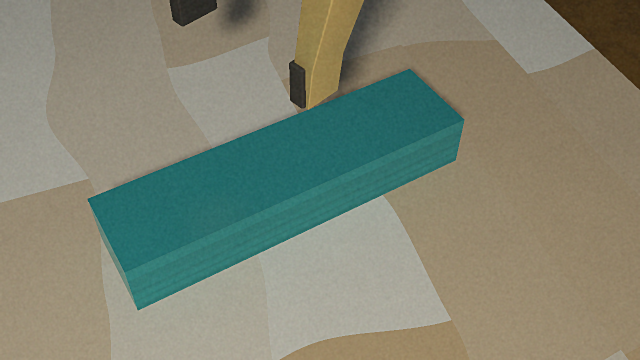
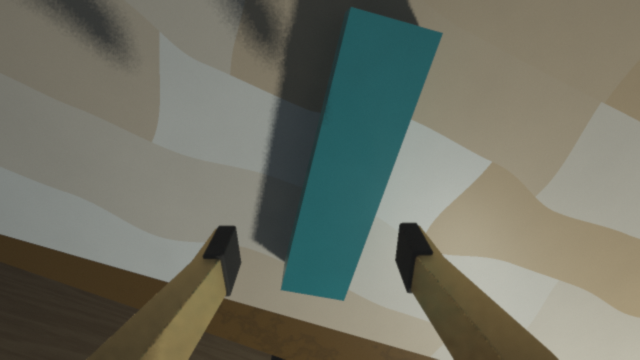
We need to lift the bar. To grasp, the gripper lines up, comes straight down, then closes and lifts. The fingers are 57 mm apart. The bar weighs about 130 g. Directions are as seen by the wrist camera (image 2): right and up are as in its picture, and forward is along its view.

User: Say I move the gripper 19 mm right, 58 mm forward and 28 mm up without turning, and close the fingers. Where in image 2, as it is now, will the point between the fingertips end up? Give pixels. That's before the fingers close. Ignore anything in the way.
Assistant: [353, 171]

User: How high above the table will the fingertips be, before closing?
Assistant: 6 mm

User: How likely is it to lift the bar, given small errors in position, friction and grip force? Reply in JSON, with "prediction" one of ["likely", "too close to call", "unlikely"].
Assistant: {"prediction": "too close to call"}

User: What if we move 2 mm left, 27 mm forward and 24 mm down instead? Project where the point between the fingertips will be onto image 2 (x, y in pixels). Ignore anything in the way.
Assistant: [313, 283]
